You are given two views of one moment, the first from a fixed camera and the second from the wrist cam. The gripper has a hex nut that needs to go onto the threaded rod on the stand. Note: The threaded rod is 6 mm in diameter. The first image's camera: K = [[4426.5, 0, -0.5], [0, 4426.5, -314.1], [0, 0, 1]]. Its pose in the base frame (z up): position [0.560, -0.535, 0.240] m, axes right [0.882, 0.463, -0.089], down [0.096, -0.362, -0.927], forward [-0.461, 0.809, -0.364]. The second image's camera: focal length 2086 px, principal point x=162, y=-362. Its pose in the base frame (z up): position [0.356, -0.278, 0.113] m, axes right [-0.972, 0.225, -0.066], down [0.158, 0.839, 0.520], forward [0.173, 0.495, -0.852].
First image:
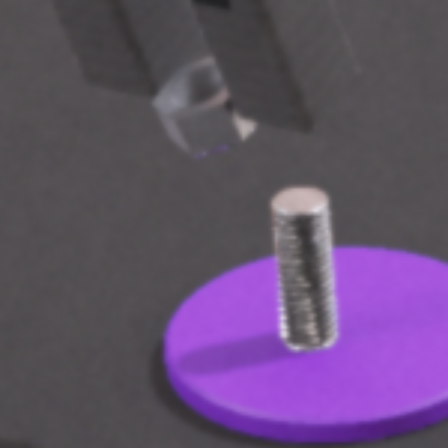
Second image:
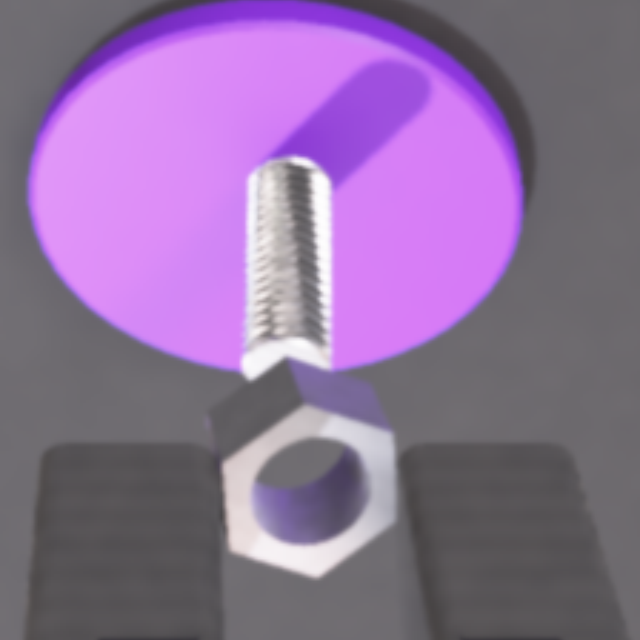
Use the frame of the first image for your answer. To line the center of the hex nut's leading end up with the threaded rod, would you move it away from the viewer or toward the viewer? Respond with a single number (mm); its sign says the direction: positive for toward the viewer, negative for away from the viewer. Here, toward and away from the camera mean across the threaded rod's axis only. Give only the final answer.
-8.7
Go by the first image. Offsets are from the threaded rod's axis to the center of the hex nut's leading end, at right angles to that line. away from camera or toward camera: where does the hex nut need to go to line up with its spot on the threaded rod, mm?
away from camera, 8.7 mm
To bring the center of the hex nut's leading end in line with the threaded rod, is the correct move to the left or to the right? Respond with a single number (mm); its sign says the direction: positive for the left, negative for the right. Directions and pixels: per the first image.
-7.3
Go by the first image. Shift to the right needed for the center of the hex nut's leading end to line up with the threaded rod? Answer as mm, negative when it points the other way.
7.3
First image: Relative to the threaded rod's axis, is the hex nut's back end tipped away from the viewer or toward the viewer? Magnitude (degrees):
toward, 5°
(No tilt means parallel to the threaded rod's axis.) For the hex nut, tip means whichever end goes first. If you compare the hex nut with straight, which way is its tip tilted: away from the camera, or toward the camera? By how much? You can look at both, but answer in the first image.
Away from the camera, 5 degrees
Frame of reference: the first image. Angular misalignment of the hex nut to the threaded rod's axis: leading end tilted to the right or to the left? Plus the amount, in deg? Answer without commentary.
right, 21°
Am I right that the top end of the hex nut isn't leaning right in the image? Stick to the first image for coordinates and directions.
Yes
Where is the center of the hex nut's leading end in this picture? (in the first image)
x=222, y=124
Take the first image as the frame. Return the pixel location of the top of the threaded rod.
x=299, y=199
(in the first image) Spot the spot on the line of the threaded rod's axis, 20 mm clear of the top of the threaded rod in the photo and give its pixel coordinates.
x=287, y=27
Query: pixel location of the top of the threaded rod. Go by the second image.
x=287, y=370
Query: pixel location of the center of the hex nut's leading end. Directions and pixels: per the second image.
x=290, y=436
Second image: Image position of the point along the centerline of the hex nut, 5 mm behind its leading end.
x=310, y=490
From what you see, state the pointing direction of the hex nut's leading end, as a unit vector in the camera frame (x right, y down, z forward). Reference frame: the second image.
[-0.16, -0.24, 0.96]
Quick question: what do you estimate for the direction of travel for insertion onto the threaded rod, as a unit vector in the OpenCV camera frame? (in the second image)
[0.07, -0.52, 0.85]
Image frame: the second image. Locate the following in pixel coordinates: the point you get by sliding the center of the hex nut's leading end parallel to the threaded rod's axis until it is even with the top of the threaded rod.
x=293, y=249
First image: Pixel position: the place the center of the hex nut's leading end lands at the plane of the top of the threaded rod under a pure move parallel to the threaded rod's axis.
x=232, y=245
